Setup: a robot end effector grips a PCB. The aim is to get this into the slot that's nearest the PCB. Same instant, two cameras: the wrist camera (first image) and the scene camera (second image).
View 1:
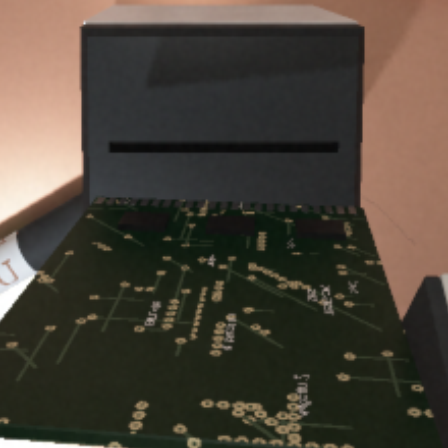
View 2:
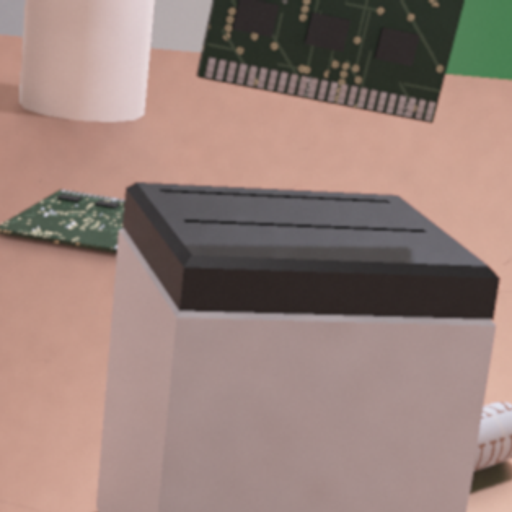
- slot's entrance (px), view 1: (223, 146)
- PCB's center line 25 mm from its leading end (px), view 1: (214, 263)
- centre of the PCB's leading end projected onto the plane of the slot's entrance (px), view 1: (221, 169)
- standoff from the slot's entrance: 23.1 mm
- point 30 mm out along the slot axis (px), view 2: (326, 68)
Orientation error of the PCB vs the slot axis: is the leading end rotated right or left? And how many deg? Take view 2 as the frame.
left, 7°
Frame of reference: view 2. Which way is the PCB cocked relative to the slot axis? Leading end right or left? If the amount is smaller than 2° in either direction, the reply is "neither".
left
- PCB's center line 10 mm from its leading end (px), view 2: (329, 48)
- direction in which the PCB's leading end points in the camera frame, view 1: [0.12, -0.11, 0.99]
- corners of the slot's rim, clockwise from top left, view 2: (182, 219), (423, 229), (427, 232), (185, 222)
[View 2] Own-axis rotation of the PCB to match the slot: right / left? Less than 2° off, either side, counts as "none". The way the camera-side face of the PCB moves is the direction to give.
none
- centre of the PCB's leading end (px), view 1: (227, 205)
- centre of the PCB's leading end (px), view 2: (316, 100)
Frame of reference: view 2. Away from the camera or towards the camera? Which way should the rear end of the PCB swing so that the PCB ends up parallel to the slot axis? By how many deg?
towards, 2°
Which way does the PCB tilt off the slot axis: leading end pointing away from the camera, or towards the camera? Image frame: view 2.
towards
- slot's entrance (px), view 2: (307, 226)
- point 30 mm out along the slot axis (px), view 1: (231, 192)
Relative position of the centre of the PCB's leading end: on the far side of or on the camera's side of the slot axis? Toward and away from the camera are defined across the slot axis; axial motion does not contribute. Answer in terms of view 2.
far side
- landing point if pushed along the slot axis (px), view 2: (302, 219)
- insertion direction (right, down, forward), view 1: [0.00, -0.11, 0.99]
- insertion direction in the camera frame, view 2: [-0.11, 0.94, 0.33]
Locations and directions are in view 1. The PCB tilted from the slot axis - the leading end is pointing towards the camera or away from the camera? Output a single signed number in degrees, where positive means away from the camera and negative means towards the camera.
1
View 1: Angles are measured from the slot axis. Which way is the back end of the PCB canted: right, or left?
It's canted left.
